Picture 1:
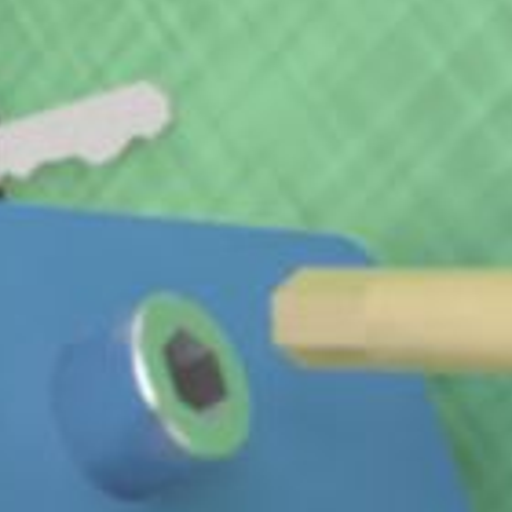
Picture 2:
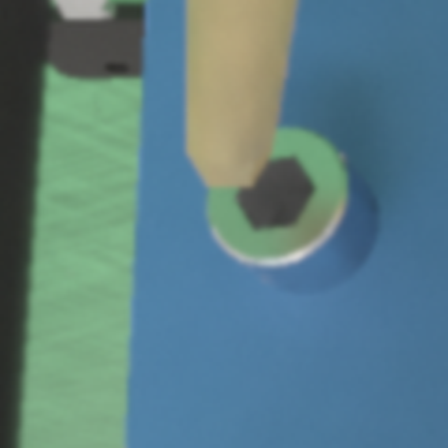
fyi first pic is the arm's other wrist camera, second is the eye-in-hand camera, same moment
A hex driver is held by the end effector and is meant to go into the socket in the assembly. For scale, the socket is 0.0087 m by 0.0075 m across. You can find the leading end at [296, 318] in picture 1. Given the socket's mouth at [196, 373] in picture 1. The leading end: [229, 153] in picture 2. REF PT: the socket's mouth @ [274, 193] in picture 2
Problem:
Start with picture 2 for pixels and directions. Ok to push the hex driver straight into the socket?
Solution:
No. Tilt the hex driver's rear end 23 deg to the left and 8 deg toward the top of the picture, pivoting on its leading end. Then guide it straight in.
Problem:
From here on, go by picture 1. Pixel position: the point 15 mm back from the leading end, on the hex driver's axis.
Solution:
[445, 320]
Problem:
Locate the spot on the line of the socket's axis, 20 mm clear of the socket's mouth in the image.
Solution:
[383, 277]
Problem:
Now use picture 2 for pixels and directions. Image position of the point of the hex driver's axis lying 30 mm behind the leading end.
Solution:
[237, 54]
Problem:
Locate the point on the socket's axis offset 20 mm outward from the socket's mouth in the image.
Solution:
[194, 116]
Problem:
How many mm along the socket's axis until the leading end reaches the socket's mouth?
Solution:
11.3 mm
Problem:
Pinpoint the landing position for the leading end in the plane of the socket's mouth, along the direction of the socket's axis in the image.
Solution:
[273, 194]
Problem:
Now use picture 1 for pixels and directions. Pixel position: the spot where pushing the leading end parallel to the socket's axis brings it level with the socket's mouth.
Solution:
[194, 371]
